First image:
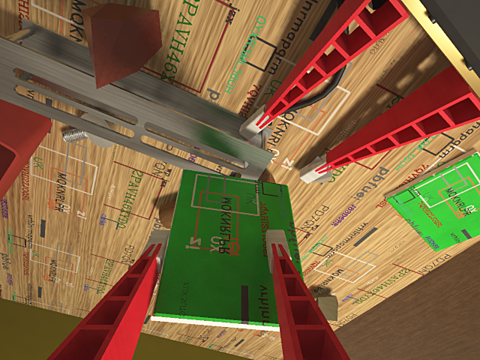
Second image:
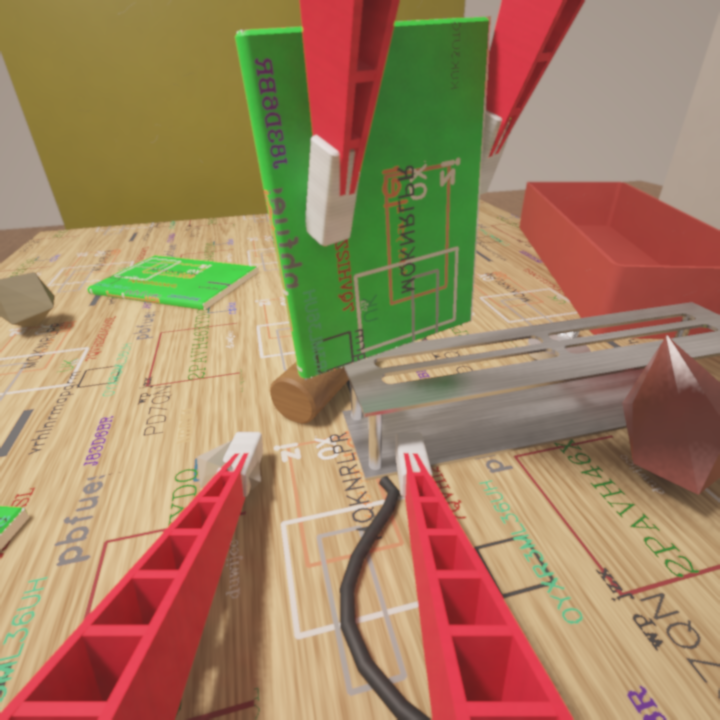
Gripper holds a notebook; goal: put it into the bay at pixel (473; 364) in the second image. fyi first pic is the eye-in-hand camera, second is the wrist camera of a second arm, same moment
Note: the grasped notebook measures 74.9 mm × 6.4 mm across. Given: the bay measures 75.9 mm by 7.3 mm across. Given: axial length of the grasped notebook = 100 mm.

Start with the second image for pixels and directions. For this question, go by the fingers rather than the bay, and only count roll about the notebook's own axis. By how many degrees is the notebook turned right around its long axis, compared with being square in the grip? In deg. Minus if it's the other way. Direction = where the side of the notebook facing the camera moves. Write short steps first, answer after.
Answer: Across its leading end, its midline runs from (303, 376) to (465, 320)
Square in the fingers, that would run from (313, 386) to (453, 314)
So it's rolled about 12° left
So: -12
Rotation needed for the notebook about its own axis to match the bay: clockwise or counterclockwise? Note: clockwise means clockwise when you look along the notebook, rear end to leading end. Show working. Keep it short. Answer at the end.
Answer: Across its leading end, its midline runs from (303, 376) to (465, 320)
Matched to the bay, that would run from (297, 365) to (477, 328)
So it's rolled about 13° counterclockwise
So: clockwise
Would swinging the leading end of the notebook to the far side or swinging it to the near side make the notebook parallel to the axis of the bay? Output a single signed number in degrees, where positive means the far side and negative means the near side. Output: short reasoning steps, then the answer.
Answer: Leading end at (390, 346)
50 mm back along its center line: (384, 215)
If it were straight, that would be at (393, 214)
The difference has a component of 1.2 px to the near side
At about 0.87 px/mm, that's 1.2 / 0.87 = 1.4 mm
Its rear end leans asin(1.4 / 50) = 2° that way, so its leading end points to the far side
So: -2
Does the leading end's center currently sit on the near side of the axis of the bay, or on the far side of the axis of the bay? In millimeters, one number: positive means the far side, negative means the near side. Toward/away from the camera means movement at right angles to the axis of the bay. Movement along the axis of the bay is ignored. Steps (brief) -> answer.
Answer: The second image: leading end at (390, 346), bay at (473, 364)
The first image: leading end at (236, 179), bay at (198, 146)
Let g be the gap along the axis, d the offset away from the second image's camera, and s the offset to the right in the second image
s ≈ -32.5 mm
In the second image it looks 2.9 mm out along the axis: 0.85 g + 0.53 d + 0.05 s = 2.9
In the first image it looks 31.6 mm across the axis (right is positive): -0.52 d - 0.86 s = 31.6
Solving: g = 9.7 mm, d = -7.0 mm
So: -7.0
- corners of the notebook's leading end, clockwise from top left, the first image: (184, 169), (286, 185), (284, 189), (184, 174)
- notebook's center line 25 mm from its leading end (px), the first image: (236, 205)
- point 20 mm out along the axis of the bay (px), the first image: (193, 164)
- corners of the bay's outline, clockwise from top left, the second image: (381, 373), (550, 347), (561, 356), (386, 384)
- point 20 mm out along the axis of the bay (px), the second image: (479, 320)
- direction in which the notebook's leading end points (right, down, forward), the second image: [0.08, 0.84, 0.54]
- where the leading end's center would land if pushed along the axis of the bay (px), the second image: (390, 368)
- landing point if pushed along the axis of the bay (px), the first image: (237, 170)
